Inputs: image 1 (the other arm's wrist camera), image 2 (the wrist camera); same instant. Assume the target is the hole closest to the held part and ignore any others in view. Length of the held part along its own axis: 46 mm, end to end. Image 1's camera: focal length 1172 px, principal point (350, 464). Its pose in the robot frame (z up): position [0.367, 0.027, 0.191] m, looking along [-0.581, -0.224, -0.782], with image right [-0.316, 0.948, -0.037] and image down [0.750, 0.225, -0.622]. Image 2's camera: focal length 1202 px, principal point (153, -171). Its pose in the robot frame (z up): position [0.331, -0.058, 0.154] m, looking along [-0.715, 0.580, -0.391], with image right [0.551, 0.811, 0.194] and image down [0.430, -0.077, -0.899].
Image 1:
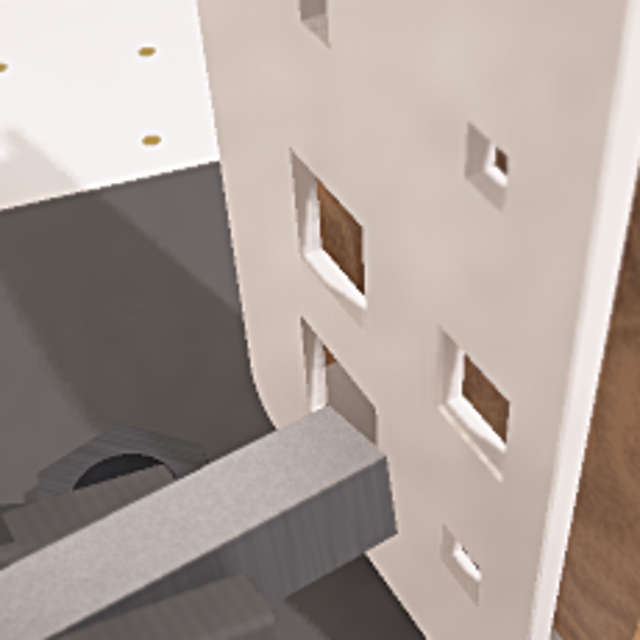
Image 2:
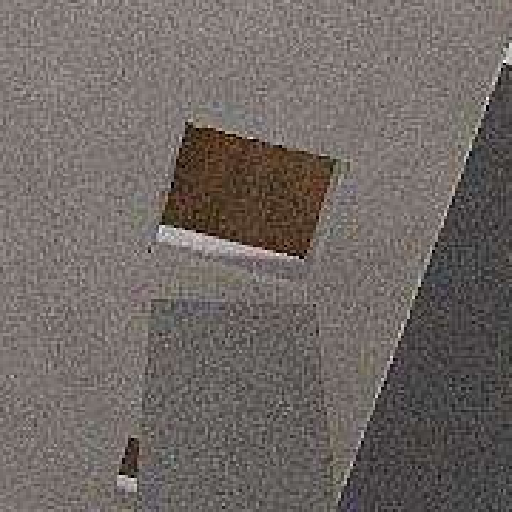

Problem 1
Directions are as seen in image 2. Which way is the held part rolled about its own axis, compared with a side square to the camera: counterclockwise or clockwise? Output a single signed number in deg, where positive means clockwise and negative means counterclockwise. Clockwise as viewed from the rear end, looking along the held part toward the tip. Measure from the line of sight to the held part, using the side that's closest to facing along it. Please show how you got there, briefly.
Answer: Across its tip, its midline runs from (150, 361) to (312, 368)
Square to the camera, that would run from (150, 363) to (312, 366)
So it's rolled about 2° clockwise
Answer: 2

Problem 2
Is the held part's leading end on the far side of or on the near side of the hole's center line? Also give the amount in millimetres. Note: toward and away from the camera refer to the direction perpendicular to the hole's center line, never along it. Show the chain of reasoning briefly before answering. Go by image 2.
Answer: Image 2: tip at (231, 365), hole at (246, 209)
Image 1: tip at (362, 469), hole at (470, 404)
Let g be the gap along the axis, d the offset away from image 2's camera, and s the offset to the right in image 2
s ≈ -0.2 mm
In image 2 it looks 11.4 mm out along the axis: 0.64 g + 0.77 d = 11.4
In image 1 it looks 14.7 mm out along the axis: 0.92 g + 0.28 d - 0.28 s = 14.7
Solving: g = 15.3 mm, d = 2.1 mm
Answer: Far side, 2.1 mm

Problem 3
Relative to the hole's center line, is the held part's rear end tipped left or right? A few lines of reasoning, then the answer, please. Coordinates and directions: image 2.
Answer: Tip at (231, 365)
10 mm back along its center line: (232, 479)
If it were straight, that would be at (221, 479)
The difference has a component of 10.3 px right
At about 14.69 px/mm, that's 10.3 / 14.69 = 0.7 mm
Its rear end leans asin(0.7 / 10) = 4° that way, so its tip points left
Answer: Right

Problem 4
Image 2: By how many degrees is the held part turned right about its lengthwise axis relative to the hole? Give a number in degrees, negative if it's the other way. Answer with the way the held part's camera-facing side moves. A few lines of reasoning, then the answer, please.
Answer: Across its tip, its midline runs from (150, 361) to (312, 368)
Matched to the hole, that would run from (152, 349) to (310, 380)
So it's rolled about 11° left
Answer: -11
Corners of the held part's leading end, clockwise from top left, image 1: (328, 404), (386, 455), (397, 533), (341, 480)
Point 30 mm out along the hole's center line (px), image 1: (249, 510)
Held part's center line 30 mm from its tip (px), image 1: (136, 590)
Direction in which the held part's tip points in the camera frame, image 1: [0.83, -0.44, 0.34]
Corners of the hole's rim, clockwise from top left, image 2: (185, 127), (344, 166), (304, 288), (154, 250)
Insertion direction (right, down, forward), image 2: [0.12, -0.37, 0.92]
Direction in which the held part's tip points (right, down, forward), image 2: [0.05, -0.37, 0.93]
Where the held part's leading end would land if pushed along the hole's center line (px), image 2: (242, 229)
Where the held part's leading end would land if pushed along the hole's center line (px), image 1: (470, 417)

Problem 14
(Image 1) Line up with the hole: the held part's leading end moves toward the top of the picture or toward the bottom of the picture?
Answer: Up

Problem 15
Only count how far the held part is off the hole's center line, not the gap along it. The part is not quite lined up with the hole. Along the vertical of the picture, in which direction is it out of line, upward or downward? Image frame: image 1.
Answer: Downward
